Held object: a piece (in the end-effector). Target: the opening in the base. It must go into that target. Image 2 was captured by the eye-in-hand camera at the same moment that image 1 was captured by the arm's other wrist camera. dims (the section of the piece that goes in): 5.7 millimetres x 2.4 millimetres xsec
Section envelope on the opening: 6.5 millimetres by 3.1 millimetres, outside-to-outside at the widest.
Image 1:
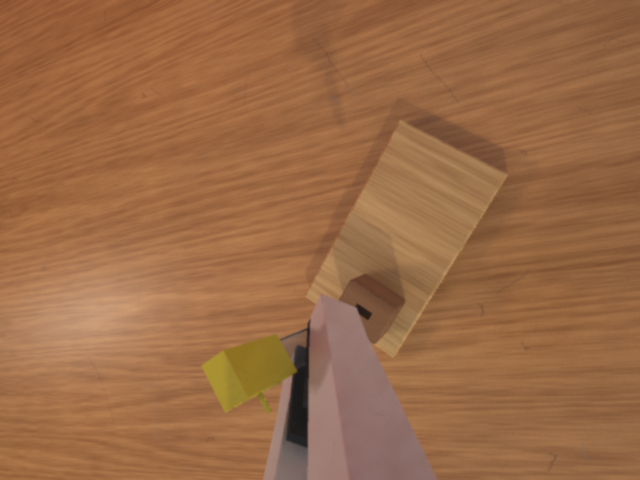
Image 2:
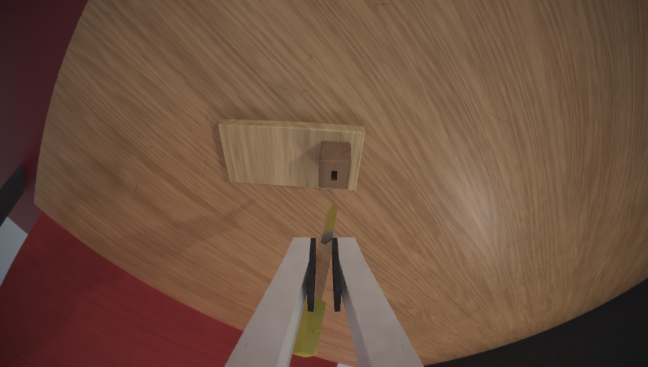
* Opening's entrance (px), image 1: (362, 311)
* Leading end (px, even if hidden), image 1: (345, 329)
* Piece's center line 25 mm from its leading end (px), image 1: (314, 342)
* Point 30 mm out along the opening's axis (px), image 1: (331, 333)
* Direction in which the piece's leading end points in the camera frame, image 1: [0.36, 0.06, 0.93]
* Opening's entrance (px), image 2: (334, 175)
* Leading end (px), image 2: (332, 206)
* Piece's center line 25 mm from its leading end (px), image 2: (323, 254)
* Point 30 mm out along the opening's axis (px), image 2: (332, 222)
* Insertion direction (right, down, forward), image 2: [0.05, -0.69, 0.72]
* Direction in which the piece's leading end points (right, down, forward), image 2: [0.16, -0.71, 0.69]
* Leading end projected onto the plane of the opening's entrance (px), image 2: (334, 173)
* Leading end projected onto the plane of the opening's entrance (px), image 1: (366, 314)
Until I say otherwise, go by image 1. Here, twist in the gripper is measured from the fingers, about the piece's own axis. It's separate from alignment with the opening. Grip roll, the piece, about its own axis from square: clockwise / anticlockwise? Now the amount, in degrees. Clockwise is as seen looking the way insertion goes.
27° clockwise
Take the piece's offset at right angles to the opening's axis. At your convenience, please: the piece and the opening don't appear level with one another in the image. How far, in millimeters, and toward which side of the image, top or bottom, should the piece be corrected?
Toward the top, 0.7 mm
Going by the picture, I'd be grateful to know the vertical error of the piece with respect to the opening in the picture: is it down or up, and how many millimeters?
Down, 0.7 mm
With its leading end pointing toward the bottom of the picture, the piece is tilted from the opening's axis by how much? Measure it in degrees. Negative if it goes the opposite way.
7
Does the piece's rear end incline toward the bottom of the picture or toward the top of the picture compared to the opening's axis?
Up
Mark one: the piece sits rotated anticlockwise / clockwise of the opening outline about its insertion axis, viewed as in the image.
clockwise
